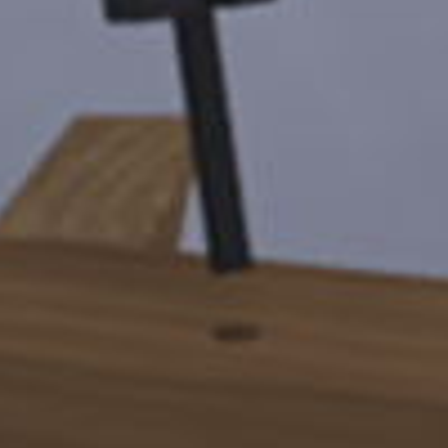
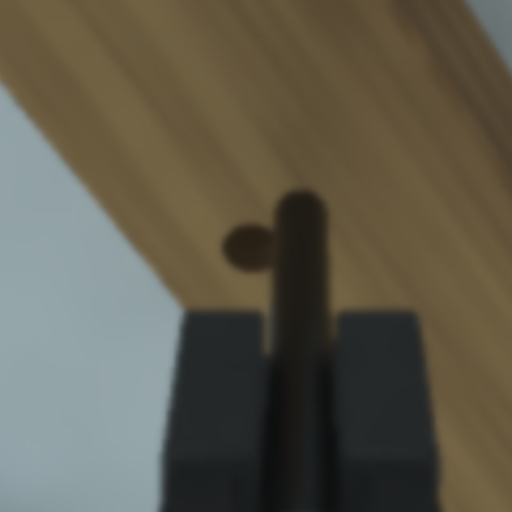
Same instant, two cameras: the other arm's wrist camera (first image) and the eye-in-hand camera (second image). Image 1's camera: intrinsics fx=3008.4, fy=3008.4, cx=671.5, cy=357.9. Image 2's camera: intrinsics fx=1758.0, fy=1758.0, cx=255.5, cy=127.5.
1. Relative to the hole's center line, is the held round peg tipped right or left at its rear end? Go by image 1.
Left

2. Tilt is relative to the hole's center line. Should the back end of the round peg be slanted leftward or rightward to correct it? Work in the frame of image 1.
It should be slanted rightward.

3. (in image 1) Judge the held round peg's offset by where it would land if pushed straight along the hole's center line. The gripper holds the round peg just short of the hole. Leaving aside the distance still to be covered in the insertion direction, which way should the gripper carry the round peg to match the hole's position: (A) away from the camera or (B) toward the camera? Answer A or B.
B

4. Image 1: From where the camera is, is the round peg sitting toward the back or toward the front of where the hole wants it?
back

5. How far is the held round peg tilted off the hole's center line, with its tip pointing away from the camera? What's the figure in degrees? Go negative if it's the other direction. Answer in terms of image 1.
-11
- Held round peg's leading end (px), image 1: (231, 270)
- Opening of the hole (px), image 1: (236, 333)
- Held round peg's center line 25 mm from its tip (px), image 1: (197, 44)
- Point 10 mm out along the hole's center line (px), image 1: (232, 246)
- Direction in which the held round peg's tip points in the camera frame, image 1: [0.12, 0.97, 0.19]
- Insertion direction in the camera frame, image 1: [-0.01, 0.93, 0.36]
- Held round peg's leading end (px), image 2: (300, 214)
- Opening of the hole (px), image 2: (252, 248)
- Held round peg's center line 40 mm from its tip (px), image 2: (300, 441)
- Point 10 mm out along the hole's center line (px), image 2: (246, 315)
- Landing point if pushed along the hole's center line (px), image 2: (301, 187)
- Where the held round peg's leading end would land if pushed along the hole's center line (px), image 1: (233, 307)

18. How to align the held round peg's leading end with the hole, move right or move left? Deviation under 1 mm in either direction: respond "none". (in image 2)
Left
